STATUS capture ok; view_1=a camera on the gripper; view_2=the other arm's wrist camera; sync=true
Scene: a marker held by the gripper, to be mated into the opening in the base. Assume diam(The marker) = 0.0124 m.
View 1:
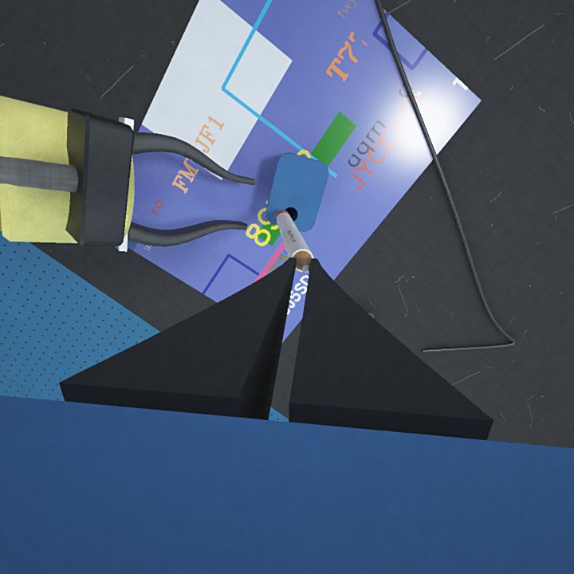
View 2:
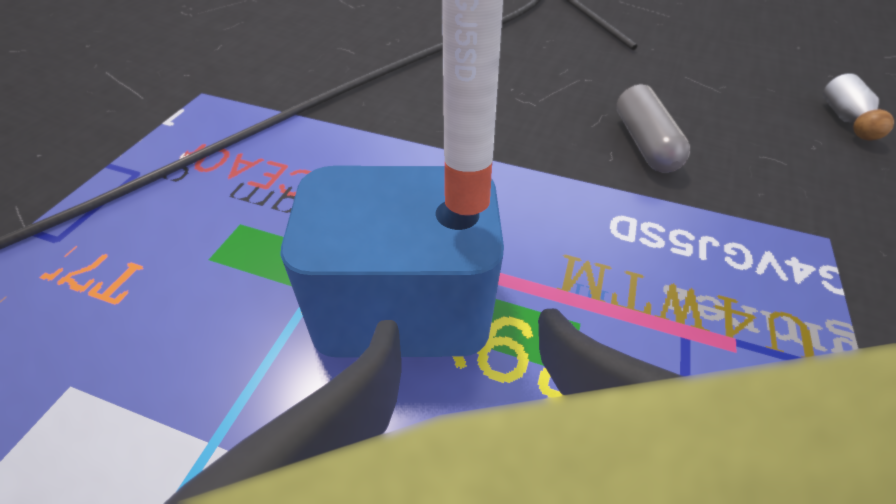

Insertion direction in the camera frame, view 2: [-0.02, 0.66, 0.75]
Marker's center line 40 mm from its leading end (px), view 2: (471, 57)

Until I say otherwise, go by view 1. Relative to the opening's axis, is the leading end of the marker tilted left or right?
Left

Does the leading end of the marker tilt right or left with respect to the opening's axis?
Left

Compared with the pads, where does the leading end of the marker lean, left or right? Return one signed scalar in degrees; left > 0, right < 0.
11.4
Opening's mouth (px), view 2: (457, 213)
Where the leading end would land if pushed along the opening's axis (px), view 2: (465, 230)

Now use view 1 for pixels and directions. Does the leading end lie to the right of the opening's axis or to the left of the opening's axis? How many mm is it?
Left, 7.3 mm
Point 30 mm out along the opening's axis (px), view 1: (290, 220)
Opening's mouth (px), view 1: (290, 214)
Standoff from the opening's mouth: 10.8 mm
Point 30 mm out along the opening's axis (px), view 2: (462, 130)
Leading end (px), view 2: (467, 203)
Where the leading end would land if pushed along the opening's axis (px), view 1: (282, 214)

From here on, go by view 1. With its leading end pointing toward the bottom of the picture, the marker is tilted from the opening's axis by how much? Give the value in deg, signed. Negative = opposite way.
-0.1

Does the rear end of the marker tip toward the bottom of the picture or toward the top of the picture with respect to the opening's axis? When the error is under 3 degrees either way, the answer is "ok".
ok
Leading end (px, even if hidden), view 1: (282, 216)

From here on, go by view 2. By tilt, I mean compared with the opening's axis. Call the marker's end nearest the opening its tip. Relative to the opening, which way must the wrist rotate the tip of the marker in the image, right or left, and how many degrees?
Left, 2.3 degrees
